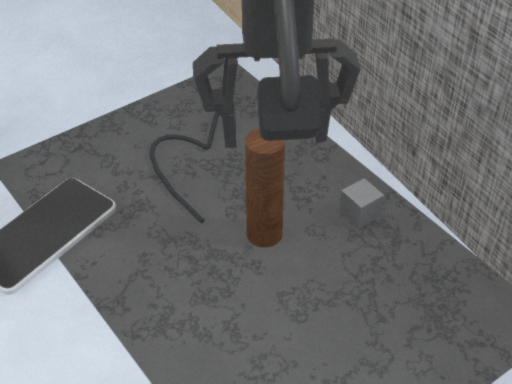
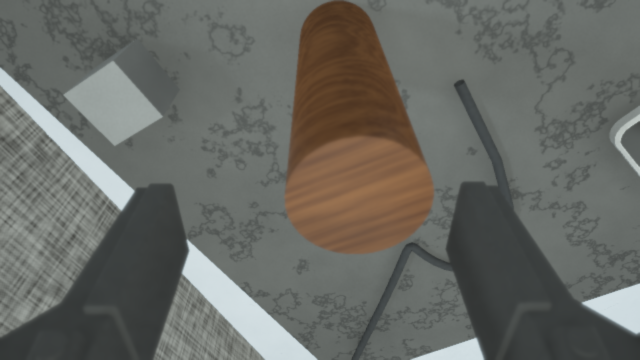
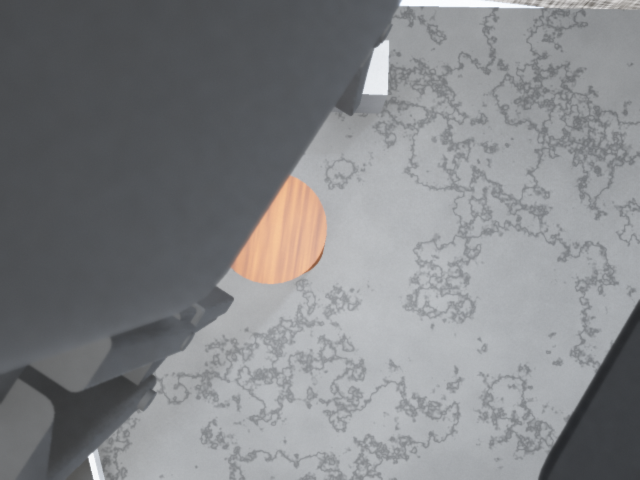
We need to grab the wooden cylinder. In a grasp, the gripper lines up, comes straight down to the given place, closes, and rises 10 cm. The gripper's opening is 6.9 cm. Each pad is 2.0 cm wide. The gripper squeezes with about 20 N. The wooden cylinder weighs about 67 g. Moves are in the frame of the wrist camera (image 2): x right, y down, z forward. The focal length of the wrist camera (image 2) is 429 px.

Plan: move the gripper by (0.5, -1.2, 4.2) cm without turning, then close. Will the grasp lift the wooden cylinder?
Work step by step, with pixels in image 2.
Open fingertips: (234, 173) and (428, 172)
Their height above the table: 7.2 cm
Way in: clear.
The fingers overlap it by 4.7 cm from their tips.
They only catch its edge, so the first finger pushes it aside.
Answer: No

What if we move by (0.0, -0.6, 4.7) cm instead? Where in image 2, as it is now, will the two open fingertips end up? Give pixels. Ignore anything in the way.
(223, 189) and (412, 188)

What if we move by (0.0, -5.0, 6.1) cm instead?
(231, 78) and (404, 78)

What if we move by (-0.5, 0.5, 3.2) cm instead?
(197, 225) and (406, 223)

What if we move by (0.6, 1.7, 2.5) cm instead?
(228, 265) and (447, 263)

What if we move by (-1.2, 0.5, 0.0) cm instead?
(134, 237) and (404, 235)

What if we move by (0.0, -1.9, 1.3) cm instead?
(197, 149) and (437, 148)

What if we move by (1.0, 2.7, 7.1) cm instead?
(261, 267) and (424, 266)
